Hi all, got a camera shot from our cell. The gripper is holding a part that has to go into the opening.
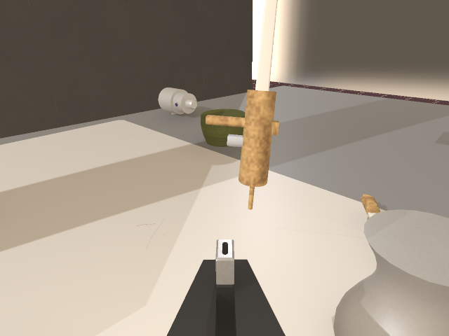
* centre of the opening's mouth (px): [225, 248]
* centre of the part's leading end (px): [250, 206]
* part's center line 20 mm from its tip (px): [260, 106]
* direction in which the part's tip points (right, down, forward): [-0.07, 0.96, 0.27]
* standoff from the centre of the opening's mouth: 7.6 mm
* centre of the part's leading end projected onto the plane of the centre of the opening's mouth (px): [249, 236]

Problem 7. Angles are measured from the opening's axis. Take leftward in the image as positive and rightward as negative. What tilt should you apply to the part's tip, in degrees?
-4°

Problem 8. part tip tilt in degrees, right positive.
-4

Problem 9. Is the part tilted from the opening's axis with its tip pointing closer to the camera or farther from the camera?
closer

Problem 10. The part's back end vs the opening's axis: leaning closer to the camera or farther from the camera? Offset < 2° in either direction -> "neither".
farther

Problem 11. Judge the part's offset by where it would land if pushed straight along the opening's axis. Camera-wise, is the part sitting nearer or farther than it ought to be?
farther

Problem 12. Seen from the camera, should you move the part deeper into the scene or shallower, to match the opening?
Shallower

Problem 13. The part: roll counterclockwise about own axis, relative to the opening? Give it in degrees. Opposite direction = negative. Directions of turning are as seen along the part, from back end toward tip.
-6
